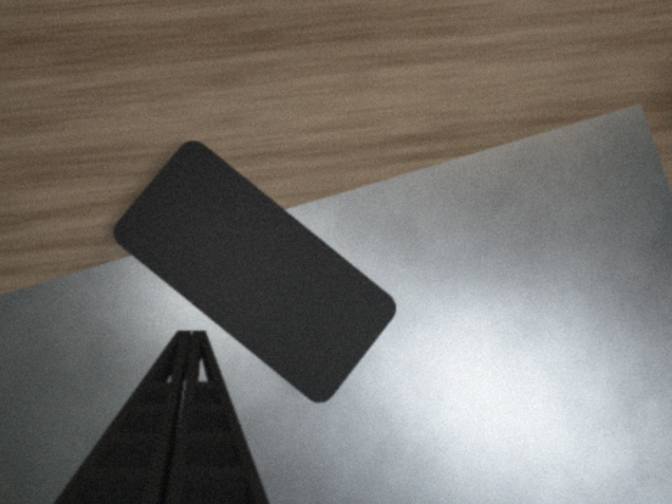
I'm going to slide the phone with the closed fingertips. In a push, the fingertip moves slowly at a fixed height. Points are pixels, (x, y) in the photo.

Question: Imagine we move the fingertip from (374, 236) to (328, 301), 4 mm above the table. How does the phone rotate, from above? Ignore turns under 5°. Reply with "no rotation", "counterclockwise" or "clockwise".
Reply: clockwise

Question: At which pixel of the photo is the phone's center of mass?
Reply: (255, 270)

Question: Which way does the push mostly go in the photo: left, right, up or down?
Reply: down
